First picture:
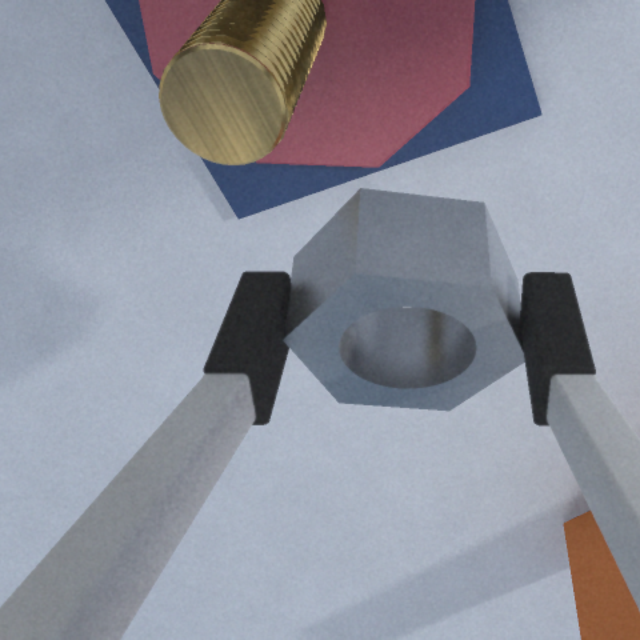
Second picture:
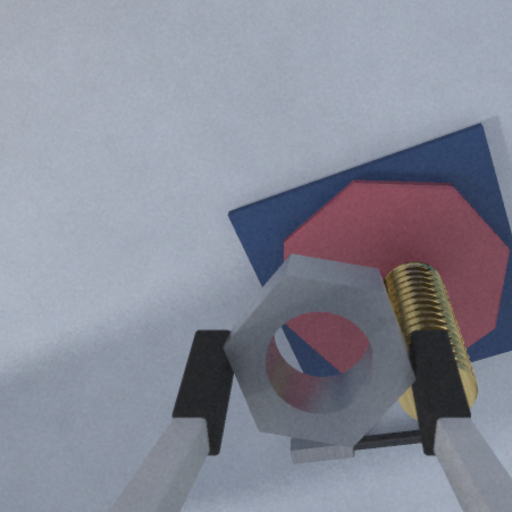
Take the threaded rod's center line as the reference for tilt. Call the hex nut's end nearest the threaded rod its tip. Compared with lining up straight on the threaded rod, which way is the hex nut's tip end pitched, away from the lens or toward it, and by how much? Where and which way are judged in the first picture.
Toward the lens, 13°

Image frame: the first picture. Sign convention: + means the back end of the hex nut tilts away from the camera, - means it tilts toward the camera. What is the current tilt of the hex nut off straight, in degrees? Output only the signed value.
+13

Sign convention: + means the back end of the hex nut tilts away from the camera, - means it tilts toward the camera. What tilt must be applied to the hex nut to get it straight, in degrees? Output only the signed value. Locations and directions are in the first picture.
-13

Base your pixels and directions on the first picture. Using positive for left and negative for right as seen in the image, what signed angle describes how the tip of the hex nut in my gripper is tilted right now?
6°

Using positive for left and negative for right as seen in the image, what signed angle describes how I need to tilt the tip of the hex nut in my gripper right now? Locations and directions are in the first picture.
-6°

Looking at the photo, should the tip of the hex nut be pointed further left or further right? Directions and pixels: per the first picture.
It should be pointed further right.

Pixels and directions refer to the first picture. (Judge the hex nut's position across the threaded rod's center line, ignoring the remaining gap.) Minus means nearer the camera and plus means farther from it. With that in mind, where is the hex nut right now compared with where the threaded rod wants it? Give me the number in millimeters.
+16 mm

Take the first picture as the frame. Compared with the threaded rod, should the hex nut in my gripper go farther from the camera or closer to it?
It should go closer to the camera.

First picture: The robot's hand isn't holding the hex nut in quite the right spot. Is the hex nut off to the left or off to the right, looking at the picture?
It's off to the right.

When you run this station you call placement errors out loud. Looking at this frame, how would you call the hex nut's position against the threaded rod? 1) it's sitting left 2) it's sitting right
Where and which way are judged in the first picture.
2
